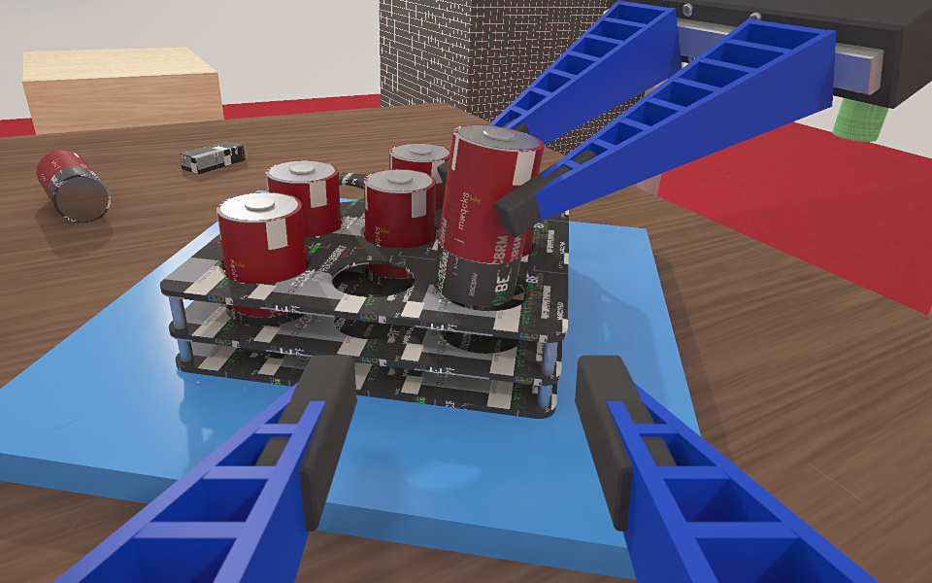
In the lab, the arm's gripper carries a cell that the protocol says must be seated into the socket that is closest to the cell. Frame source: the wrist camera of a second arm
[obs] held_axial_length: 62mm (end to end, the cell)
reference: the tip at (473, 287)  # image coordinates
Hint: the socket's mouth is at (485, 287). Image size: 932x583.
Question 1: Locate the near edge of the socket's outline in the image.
(484, 308)
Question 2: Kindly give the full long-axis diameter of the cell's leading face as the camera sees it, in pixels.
82
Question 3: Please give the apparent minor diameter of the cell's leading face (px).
37
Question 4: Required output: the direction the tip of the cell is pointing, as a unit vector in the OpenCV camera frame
[-0.14, 0.88, 0.46]
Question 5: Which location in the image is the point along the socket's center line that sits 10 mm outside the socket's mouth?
(486, 265)
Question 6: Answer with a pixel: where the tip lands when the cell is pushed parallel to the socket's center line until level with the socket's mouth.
(473, 290)
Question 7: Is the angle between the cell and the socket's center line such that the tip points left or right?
left
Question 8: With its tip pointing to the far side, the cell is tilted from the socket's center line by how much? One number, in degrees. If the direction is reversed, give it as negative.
-1
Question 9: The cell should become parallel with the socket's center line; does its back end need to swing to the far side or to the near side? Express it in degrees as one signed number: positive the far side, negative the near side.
-1
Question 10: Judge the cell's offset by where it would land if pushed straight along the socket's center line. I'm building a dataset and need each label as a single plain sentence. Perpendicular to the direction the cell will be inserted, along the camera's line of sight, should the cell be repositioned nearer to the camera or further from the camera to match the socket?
It should be repositioned further from the camera.
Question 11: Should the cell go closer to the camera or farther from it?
Farther
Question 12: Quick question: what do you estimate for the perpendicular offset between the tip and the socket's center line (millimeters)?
5.6
